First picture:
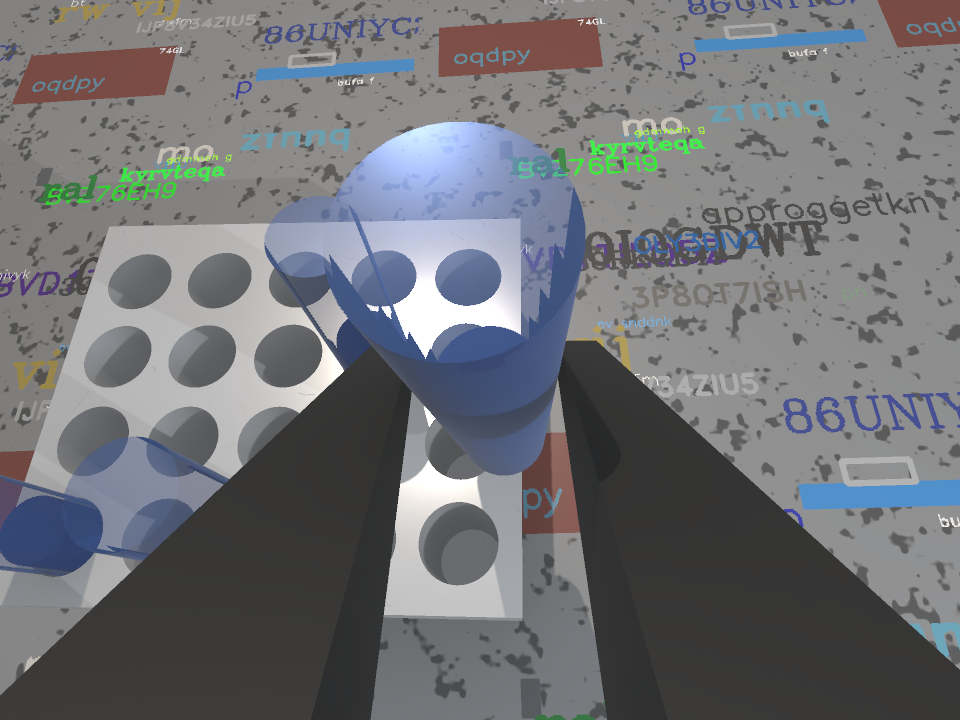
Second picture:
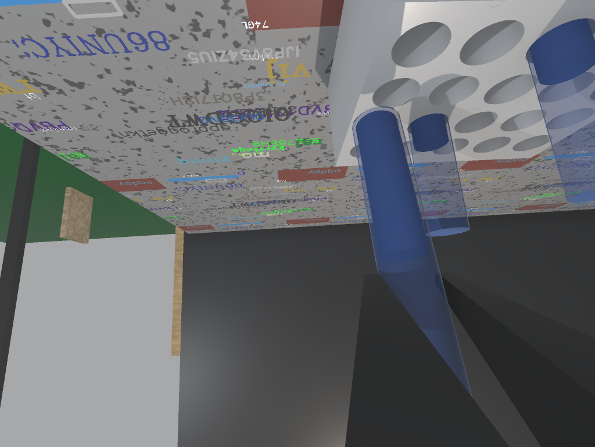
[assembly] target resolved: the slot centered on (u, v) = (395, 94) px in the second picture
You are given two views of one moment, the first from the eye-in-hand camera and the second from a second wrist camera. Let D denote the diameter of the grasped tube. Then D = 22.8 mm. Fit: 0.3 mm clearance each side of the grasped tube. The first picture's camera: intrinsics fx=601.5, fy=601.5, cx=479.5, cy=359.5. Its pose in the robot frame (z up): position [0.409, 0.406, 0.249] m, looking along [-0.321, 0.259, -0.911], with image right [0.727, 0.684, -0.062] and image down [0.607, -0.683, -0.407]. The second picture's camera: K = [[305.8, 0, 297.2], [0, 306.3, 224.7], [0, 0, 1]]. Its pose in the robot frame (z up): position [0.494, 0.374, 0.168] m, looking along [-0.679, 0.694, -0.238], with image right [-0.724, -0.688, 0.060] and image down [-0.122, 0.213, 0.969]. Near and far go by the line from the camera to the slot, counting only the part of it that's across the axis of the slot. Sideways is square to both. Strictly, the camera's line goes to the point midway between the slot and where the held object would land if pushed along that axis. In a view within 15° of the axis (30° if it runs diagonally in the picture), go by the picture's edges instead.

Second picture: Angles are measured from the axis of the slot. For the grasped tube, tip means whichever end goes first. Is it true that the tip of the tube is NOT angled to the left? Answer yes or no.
no

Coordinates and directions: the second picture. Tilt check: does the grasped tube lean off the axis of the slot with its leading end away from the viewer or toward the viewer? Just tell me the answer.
Away

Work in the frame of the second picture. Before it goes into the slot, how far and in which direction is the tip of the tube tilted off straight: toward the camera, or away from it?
8.1° away from the camera

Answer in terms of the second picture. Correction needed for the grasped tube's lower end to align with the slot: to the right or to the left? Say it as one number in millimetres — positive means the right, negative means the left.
11.4

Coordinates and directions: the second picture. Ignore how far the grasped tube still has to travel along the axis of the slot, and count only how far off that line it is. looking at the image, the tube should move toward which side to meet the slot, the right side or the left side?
the right side

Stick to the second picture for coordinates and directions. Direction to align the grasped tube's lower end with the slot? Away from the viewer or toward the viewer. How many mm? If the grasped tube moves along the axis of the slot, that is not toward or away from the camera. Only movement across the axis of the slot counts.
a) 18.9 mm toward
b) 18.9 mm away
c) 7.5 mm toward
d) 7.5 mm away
d

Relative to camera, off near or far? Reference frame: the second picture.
Near
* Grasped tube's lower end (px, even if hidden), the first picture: (503, 434)
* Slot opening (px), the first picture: (462, 442)
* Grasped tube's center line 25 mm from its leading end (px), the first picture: (500, 420)
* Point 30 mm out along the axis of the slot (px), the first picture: (452, 410)
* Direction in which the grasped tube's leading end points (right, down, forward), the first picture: [0.07, 0.26, 0.96]
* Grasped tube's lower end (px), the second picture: (375, 122)
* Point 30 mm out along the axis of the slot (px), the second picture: (404, 147)
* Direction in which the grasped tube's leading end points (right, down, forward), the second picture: [-0.07, -0.92, 0.38]
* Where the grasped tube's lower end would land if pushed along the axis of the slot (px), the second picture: (371, 91)
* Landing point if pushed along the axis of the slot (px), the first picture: (505, 451)
